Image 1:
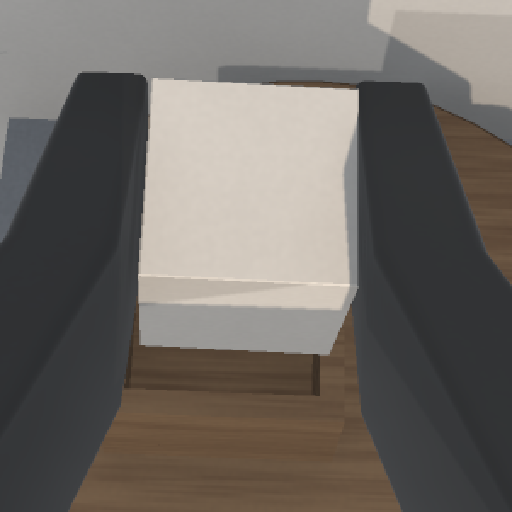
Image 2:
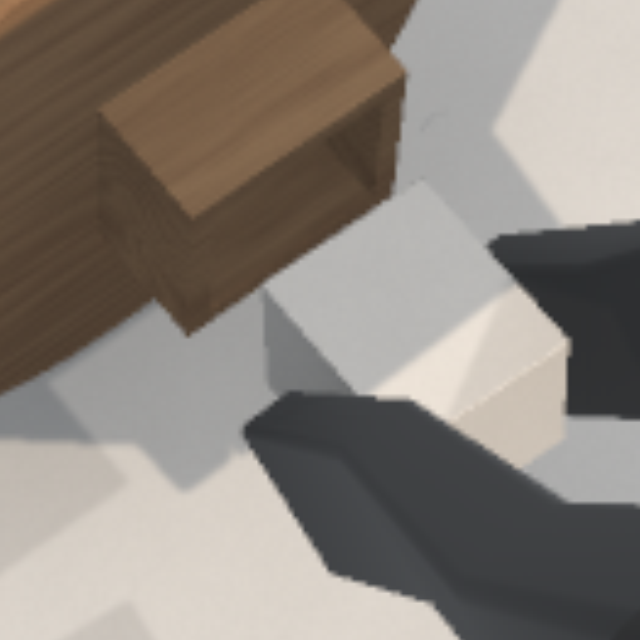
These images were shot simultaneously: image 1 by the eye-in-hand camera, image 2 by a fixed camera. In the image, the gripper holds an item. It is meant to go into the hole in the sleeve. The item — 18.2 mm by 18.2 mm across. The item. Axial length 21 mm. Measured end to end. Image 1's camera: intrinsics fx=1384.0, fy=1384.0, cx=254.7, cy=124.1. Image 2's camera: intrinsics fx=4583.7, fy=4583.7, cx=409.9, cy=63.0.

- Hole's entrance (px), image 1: (225, 301)
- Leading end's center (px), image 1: (238, 260)
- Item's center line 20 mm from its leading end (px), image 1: (251, 185)
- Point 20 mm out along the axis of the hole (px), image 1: (231, 216)
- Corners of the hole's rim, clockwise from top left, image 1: (137, 212), (320, 220), (319, 396), (124, 388)
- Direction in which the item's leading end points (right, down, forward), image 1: [-0.07, 0.41, 0.91]
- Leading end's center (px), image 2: (343, 281)
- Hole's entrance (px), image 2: (296, 206)
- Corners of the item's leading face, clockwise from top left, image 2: (260, 283), (421, 177), (421, 279), (266, 382)
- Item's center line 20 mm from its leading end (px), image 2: (477, 433)
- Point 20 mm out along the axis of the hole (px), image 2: (432, 363)
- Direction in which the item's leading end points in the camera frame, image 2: [-0.61, -0.66, 0.43]
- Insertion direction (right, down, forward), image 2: [-0.63, -0.70, 0.34]
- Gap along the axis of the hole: 8.3 mm
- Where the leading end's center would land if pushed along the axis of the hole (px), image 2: (287, 216)
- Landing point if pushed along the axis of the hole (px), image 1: (235, 294)
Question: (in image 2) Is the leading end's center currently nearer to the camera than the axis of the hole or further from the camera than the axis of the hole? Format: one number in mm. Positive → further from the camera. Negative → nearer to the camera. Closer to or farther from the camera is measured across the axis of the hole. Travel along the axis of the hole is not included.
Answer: 0.5
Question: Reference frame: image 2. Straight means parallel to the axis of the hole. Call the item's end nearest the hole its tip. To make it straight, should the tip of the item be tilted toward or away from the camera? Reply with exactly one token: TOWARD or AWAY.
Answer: TOWARD
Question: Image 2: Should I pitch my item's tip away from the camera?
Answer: No.
